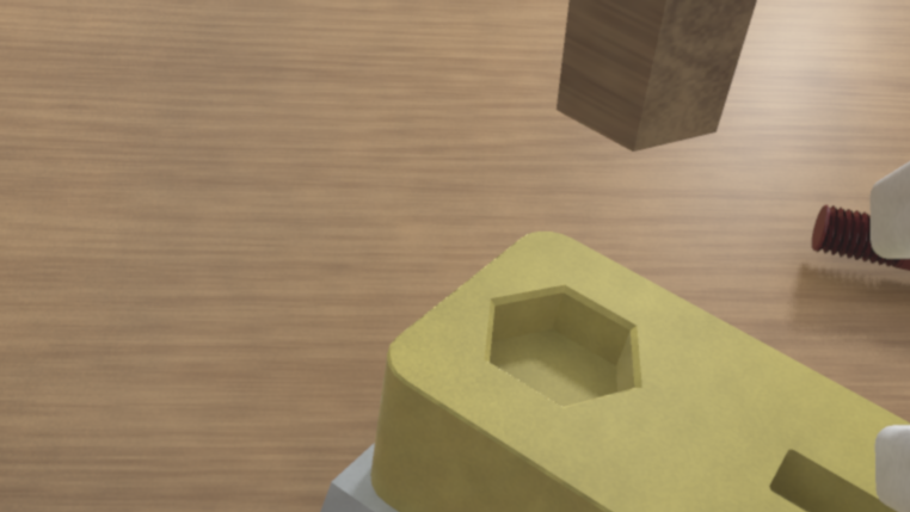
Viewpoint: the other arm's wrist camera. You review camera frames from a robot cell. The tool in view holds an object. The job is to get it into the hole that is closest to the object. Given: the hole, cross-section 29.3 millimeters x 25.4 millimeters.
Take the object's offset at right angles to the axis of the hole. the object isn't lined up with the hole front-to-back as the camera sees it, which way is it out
back, away from the camera
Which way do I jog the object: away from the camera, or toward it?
toward
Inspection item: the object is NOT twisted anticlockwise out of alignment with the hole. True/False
True
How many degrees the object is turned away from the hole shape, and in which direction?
4° clockwise
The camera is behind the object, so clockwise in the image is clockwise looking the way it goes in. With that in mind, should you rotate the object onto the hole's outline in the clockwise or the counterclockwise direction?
Rotate it in the counterclockwise direction.
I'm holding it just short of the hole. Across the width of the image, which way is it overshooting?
To the left.
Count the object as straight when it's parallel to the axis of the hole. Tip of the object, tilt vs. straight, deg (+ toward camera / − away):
-12°
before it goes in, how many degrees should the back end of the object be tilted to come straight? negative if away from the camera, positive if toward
-12°
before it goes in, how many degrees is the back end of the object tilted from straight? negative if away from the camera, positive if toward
+12°
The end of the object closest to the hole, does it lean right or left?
It leans right.
